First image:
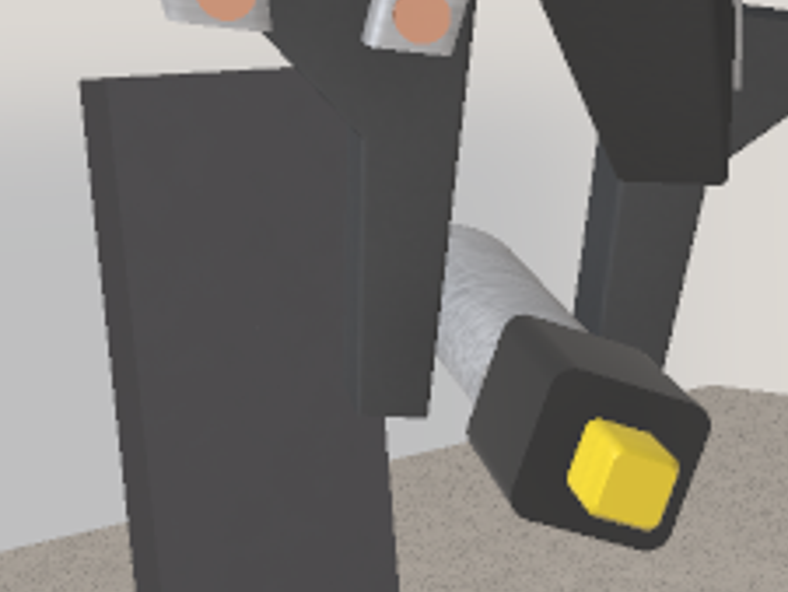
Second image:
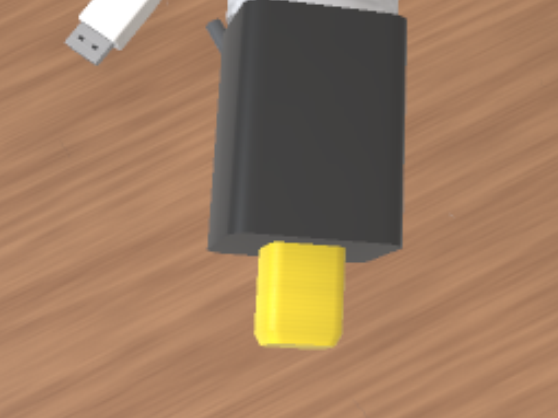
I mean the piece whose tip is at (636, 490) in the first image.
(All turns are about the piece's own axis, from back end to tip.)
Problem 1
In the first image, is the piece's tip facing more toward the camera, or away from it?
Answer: Toward
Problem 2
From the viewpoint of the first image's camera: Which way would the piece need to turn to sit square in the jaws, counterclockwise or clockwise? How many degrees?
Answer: Counterclockwise, 13.5 degrees
